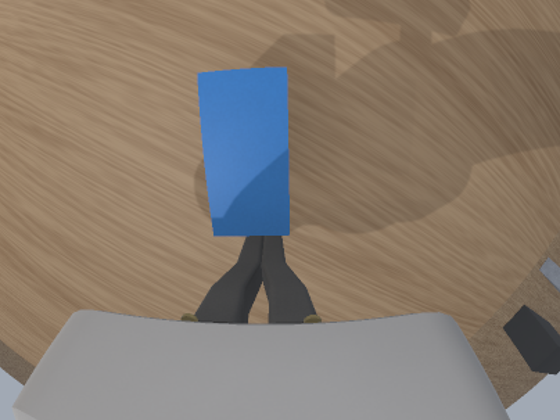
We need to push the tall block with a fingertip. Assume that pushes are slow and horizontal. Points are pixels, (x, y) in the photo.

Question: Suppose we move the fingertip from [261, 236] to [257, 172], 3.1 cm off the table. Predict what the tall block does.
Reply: It slides along with almost no turn.
